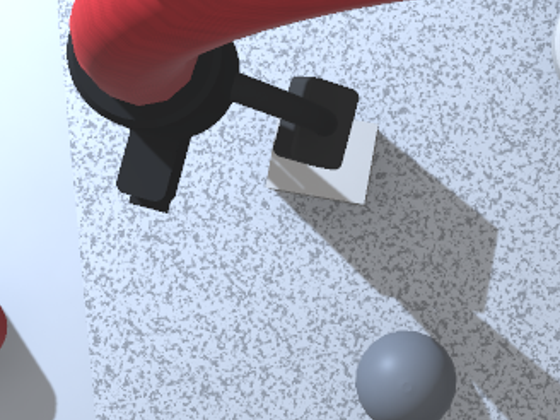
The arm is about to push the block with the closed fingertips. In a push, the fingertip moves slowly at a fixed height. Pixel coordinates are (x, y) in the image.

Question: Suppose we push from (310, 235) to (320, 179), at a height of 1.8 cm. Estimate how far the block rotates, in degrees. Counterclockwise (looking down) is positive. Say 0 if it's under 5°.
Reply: 0
